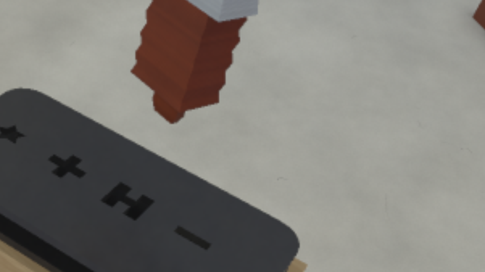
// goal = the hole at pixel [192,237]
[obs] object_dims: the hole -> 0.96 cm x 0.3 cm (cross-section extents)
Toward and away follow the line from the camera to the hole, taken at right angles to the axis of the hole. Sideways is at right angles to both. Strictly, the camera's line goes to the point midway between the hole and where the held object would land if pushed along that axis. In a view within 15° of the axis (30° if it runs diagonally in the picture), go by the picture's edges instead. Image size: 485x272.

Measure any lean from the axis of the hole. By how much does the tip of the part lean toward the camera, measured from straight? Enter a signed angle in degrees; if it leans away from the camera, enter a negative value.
2°

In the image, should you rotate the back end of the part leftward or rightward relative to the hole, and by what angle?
Rightward, 2°

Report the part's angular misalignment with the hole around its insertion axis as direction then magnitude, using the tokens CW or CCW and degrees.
CW 23

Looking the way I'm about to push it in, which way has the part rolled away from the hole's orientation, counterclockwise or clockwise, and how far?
Clockwise, 23°.

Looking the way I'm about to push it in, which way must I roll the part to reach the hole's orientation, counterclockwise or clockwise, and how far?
Counterclockwise, 23°.

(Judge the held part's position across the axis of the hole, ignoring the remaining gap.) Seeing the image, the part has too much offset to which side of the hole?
The left

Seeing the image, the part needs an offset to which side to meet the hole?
The right

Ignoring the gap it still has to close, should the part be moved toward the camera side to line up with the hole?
Yes

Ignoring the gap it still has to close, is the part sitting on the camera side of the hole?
No
